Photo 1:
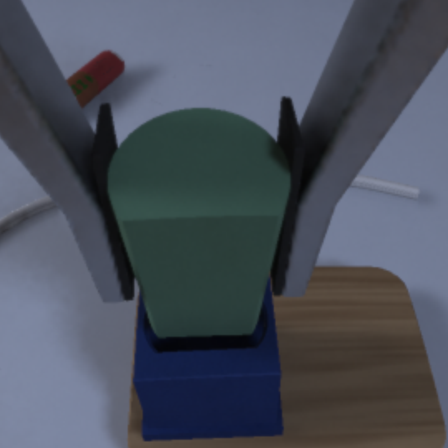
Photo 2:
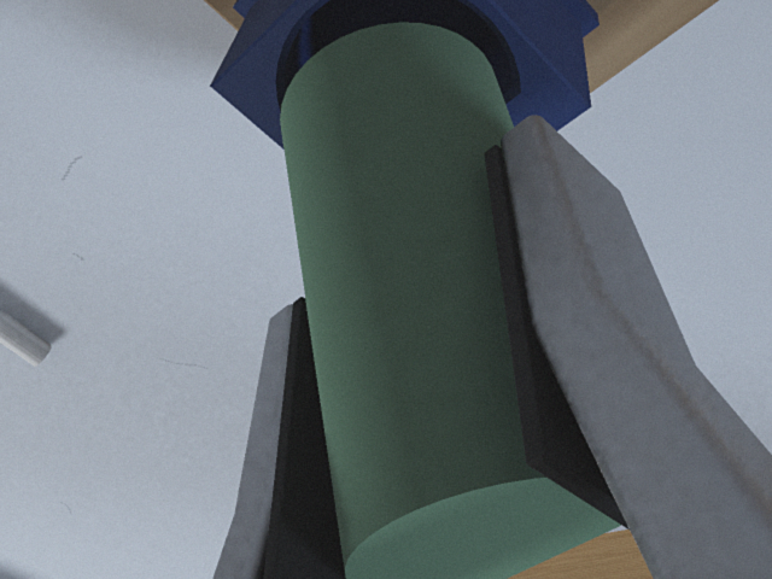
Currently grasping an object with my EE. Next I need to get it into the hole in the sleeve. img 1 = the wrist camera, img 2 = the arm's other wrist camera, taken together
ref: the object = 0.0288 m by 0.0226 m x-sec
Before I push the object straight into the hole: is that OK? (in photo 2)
Not yet. Swing the object's tail end 18° to the left and 10° toward the viewer, pivoting on its tip. Then slide it straight in.
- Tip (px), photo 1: [203, 305]
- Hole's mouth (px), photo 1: [205, 319]
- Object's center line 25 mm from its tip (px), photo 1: [202, 263]
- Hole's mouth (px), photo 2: [397, 97]
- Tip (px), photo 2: [390, 114]
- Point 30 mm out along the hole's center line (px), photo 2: [370, 234]
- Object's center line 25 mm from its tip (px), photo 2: [427, 262]
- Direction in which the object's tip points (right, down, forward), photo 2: [-0.17, -0.79, 0.59]
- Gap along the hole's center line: 4.9 mm
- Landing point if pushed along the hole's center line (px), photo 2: [394, 95]
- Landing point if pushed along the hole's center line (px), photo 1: [204, 317]

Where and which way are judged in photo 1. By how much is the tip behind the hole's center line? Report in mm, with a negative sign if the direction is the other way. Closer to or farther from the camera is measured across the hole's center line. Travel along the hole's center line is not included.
+0.5

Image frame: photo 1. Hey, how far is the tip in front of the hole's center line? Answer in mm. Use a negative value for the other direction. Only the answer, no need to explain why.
-0.5
